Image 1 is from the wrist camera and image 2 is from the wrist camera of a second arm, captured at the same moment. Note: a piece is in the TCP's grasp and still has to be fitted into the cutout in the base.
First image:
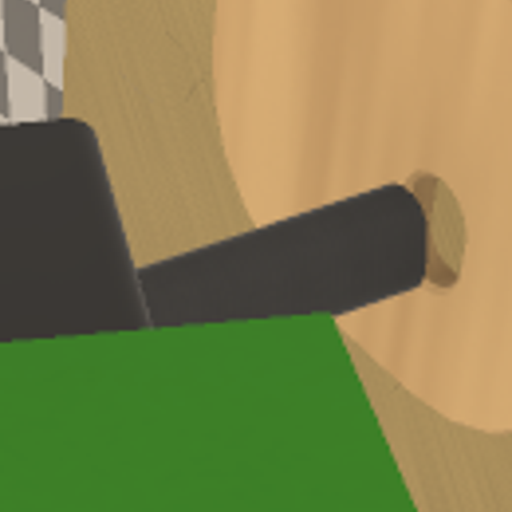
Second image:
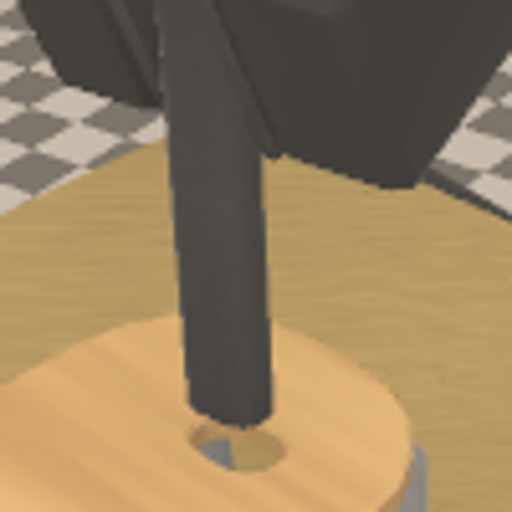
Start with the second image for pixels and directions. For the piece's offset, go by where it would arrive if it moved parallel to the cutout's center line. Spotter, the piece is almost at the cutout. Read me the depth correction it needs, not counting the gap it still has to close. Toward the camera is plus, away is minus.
+1 mm

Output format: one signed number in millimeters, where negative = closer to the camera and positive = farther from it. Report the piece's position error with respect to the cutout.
1

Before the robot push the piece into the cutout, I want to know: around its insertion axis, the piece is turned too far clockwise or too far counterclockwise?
Too far counterclockwise

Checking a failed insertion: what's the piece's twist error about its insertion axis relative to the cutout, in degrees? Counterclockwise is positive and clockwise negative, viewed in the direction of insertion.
9°

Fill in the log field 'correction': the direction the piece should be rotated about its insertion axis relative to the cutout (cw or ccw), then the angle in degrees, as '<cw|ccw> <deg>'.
cw 9
